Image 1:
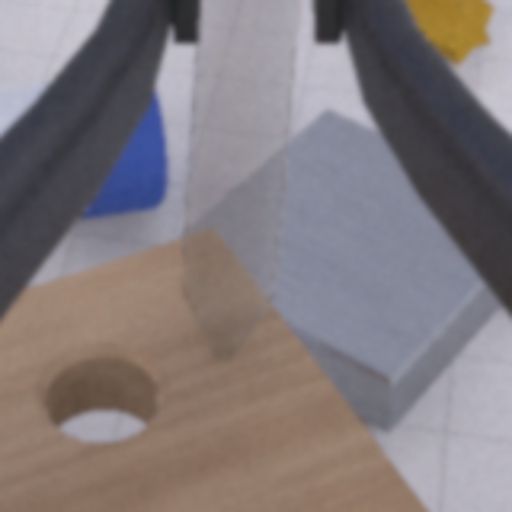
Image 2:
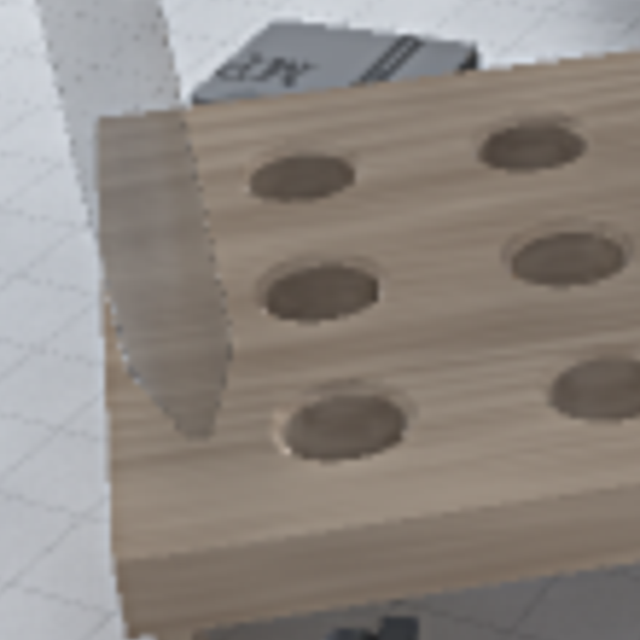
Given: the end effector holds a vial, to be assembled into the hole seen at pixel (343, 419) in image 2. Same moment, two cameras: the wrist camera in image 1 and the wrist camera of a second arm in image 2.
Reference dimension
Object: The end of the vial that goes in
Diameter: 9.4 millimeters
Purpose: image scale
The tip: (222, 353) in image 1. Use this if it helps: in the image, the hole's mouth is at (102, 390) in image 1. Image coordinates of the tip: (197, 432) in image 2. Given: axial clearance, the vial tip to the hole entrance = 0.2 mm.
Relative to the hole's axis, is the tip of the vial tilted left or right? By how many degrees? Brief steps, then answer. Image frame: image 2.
Tip at (197, 432)
30 mm back along its center line: (128, 131)
If it were straight, that would be at (147, 124)
The difference has a component of 20.1 px left
At about 12.58 px/mm, that's 20.1 / 12.58 = 1.6 mm
Its back end leans asin(1.6 / 30) = 3° that way, so its tip points right
=> right, 3°

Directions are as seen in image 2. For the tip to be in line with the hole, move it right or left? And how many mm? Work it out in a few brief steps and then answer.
Tip at (197, 432), hole at (343, 419)
Gap along the axis ≈ 0.2 mm
Pushed straight in, it lands at (198, 434)
Its miss has a component of 146.1 px left
Scale that way ≈ 11.66 px/mm
Offset = 146.1 / 11.66 = 12.5 mm
=> right, 12.5 mm
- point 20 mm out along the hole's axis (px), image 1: (102, 224)
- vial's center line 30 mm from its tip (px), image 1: (242, 93)
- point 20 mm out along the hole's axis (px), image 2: (317, 219)
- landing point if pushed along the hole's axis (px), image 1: (222, 354)
